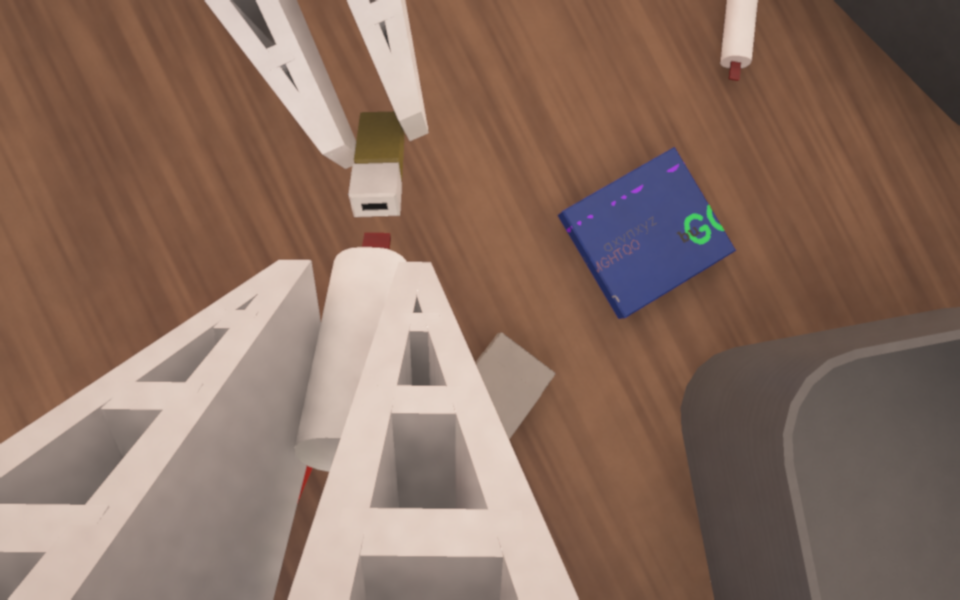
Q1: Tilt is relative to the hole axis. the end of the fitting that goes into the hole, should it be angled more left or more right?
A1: left

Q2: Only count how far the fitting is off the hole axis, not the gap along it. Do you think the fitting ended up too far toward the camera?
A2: Yes

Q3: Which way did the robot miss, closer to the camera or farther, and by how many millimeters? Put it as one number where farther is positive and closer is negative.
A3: -4 mm

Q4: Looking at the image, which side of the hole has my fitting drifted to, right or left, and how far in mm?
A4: Right, 1 mm
